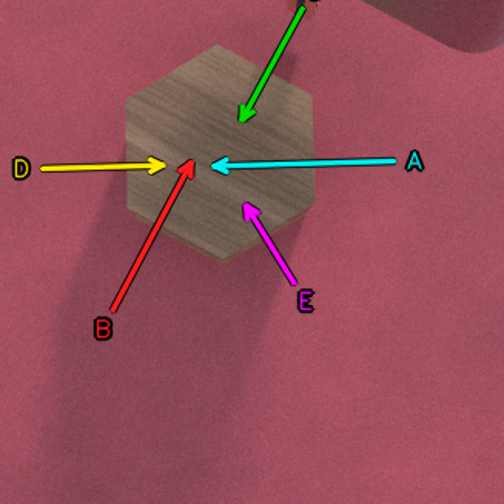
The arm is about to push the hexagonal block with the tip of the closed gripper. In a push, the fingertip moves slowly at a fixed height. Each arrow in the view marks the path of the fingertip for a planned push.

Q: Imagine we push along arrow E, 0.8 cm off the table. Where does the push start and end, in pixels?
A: From (294, 283) to (246, 205)

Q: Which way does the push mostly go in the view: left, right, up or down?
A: up

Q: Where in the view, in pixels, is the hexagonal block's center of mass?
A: (220, 159)

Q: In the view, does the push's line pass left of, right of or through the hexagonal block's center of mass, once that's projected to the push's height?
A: Through it

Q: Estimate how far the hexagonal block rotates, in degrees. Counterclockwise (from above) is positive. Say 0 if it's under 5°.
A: 0
